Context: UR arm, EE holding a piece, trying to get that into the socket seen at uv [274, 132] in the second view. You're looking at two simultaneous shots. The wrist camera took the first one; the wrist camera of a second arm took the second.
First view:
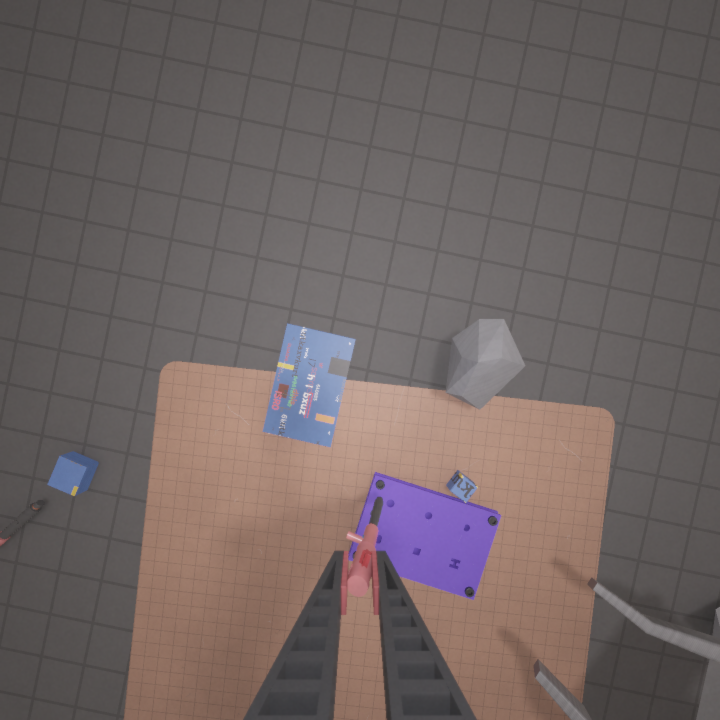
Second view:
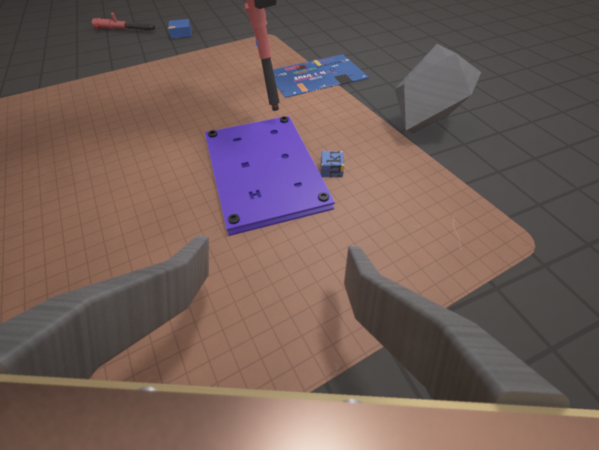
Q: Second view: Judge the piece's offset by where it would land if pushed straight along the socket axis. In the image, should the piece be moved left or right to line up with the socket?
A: Left
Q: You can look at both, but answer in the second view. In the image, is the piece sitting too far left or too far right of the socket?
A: Right
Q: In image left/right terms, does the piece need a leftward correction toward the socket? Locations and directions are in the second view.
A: Yes
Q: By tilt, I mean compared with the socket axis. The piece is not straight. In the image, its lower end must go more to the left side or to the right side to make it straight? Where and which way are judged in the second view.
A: left
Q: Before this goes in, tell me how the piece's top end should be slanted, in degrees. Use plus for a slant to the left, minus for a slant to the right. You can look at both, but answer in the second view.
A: -6.4°
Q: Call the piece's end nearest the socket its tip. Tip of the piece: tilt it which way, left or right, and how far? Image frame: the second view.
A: 6.4° to the left
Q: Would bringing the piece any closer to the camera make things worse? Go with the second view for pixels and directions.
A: No
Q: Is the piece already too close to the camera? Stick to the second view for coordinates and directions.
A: No
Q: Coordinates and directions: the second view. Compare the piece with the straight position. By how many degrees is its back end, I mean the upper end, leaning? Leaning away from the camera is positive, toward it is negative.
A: +9.0°
